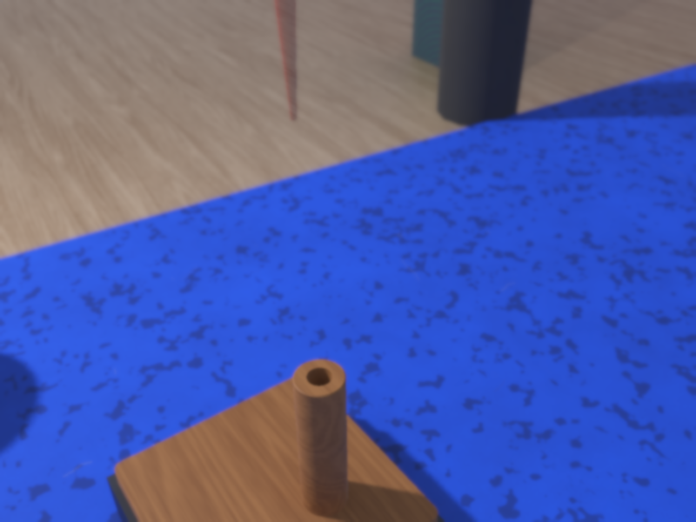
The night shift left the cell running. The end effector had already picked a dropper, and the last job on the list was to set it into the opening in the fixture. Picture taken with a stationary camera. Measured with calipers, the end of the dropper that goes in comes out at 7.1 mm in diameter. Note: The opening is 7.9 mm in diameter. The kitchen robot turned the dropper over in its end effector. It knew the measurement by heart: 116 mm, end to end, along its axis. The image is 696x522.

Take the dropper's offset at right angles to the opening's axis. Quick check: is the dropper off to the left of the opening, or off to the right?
It's off to the left.
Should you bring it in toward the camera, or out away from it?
Out away from it
